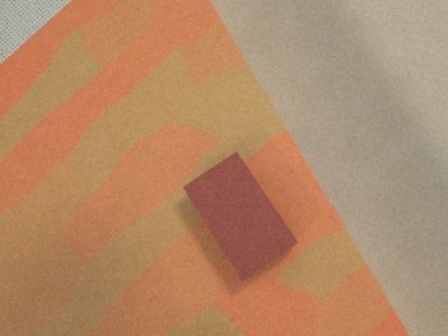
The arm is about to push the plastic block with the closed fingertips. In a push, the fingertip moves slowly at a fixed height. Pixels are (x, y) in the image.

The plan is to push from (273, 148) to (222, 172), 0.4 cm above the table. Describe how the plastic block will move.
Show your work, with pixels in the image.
In the image, it goes mostly left.
The center of mass is at (240, 215).
The push's line passes above the center of mass.
Pushing left, above the center of mass, turns it counterclockwise.
Answer: It slides, and turns counterclockwise by about 25° (seen from above).
